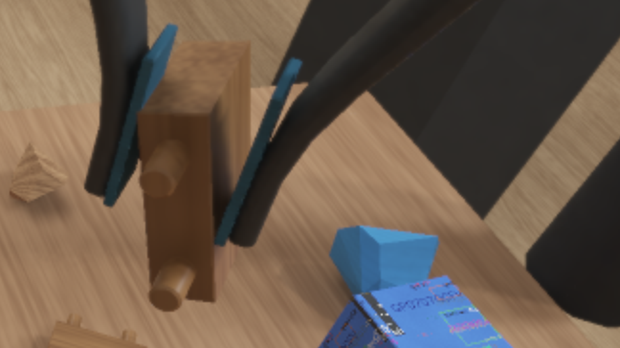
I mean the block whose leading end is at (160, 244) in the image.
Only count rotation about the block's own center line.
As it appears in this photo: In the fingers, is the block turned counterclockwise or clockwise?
Counterclockwise
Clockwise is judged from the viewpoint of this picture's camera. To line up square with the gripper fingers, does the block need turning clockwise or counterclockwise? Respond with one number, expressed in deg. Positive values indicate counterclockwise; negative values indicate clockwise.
-18
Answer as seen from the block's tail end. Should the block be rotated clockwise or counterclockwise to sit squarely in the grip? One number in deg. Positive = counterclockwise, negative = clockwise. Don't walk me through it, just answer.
+18
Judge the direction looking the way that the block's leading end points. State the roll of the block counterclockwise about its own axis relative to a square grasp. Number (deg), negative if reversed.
-18
